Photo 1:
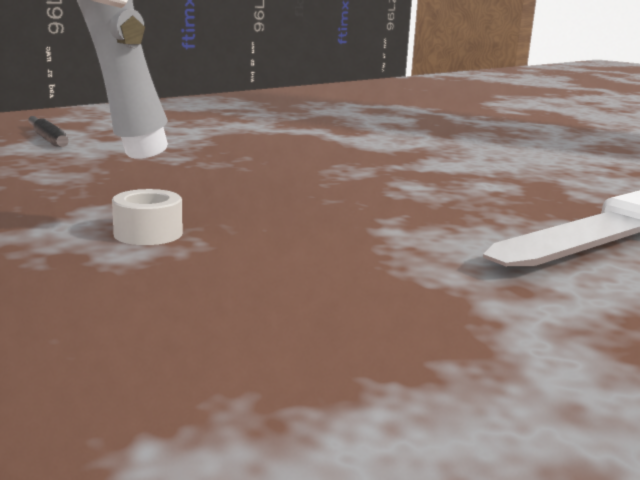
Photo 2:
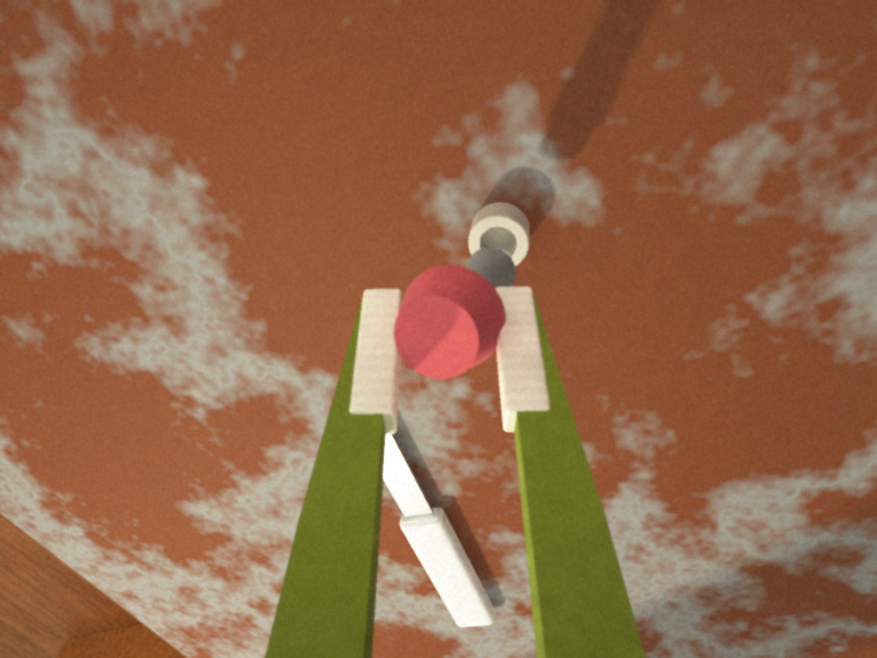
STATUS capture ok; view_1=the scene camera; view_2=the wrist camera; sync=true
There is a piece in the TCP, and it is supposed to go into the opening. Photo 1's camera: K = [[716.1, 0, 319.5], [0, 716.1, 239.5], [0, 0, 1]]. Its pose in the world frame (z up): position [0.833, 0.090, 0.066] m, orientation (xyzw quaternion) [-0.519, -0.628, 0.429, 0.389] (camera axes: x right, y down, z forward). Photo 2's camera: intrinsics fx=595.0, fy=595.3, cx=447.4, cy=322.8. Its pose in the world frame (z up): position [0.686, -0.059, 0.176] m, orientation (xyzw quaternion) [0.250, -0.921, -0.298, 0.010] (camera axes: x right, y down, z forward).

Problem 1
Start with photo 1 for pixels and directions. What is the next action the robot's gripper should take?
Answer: Swing the piece's tail end 12.4° right and 10.3° to the far side, pivoting on its tip. Then slide it straight in.
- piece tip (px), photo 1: (147, 149)
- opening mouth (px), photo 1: (147, 197)
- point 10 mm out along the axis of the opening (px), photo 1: (145, 162)
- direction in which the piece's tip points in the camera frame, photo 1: [0.13, 0.84, 0.52]
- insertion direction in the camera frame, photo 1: [-0.04, 0.94, 0.33]
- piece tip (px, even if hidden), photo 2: (495, 266)
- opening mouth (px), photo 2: (498, 244)
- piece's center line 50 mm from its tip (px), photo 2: (447, 323)
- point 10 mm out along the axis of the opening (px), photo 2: (496, 259)
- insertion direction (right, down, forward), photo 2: [0.13, -0.55, 0.82]
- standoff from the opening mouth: 13.4 mm
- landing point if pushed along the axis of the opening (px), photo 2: (498, 245)
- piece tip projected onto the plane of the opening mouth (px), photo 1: (148, 197)
